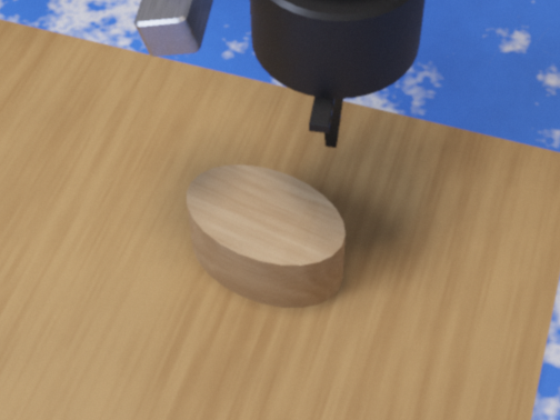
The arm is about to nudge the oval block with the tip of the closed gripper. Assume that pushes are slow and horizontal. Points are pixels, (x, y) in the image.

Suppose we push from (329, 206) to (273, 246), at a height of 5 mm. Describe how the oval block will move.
It slides along with almost no turn.
